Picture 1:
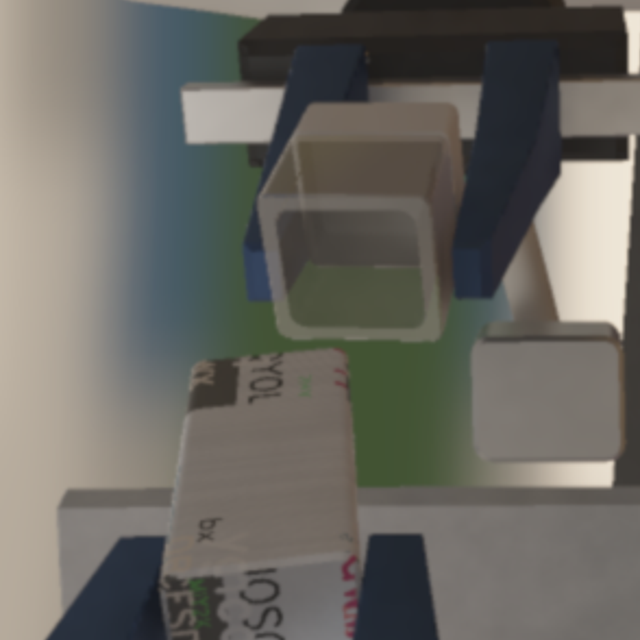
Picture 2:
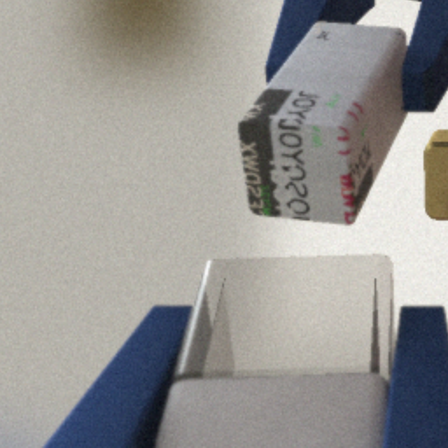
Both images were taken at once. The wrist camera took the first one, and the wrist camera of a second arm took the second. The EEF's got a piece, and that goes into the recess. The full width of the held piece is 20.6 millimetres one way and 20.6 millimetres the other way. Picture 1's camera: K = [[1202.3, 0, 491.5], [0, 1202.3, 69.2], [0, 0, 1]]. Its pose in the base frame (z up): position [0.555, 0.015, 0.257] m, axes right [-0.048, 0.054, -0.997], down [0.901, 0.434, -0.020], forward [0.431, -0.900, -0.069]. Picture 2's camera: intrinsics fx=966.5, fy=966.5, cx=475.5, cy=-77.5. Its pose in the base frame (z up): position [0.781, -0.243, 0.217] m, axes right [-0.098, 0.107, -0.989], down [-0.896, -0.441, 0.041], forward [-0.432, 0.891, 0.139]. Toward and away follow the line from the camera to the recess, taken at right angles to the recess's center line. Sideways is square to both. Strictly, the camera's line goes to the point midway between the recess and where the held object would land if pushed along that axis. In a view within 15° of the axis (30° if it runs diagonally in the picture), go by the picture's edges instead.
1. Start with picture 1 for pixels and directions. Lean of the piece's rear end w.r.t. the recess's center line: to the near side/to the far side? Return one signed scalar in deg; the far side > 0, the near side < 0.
-9
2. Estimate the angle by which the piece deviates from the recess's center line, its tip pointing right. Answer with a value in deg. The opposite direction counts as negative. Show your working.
Tip at [275, 415]
30 mm back along its center line: [269, 578]
If it were straight, that would be at [205, 595]
The difference has a component of 54.4 px right
At about 8.78 px/mm, that's 54.4 / 8.78 = 6.2 mm
Its rear end leans asin(6.2 / 30) = 12° that way, so its tip points left
So: -12
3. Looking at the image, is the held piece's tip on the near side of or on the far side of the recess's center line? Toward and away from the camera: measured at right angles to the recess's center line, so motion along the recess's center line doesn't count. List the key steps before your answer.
Picture 1: tip at [275, 415], recess at [351, 270]
Picture 2: tip at [295, 175], recess at [303, 323]
Let g be the gap along the axis, d the offset away from picture 1's camera, and s the offset to the right in picture 1
s ≈ -2.7 mm
In picture 1 it looks 21.8 mm out along the axis: 0.6 g + 0.8 d + 0.01 s = 21.8
In picture 2 it looks -4.8 mm across the axis (right is positive): -0.54 d + 0.84 s = -4.8
Solving: g = 30.1 mm, d = 4.7 mm
So: far side
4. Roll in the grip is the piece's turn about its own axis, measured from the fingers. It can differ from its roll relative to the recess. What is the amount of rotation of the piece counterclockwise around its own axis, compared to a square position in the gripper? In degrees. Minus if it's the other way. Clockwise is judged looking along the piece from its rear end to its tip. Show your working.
Across its tip, its midline runs from [203, 423] to [347, 408]
Square in the fingers, that would run from [203, 422] to [347, 409]
So it's rolled about 1° counterclockwise
So: +1
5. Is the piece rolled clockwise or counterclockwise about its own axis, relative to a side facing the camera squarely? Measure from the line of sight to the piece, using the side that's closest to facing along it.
counterclockwise
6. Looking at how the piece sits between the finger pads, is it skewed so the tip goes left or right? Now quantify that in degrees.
8° left
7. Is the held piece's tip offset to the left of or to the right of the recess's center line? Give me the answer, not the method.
left
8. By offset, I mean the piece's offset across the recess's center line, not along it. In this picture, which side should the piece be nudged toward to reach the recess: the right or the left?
It should be nudged toward the right.
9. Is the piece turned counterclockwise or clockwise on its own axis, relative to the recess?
clockwise
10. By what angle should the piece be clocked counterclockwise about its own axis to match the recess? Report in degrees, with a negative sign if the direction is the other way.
+3
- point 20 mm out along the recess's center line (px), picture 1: [321, 351]
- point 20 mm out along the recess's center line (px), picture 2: [316, 228]
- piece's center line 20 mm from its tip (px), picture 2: [333, 114]
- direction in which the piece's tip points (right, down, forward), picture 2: [-0.20, 0.36, -0.91]
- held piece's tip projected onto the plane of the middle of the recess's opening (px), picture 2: [272, 308]
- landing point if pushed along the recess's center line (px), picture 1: [326, 286]
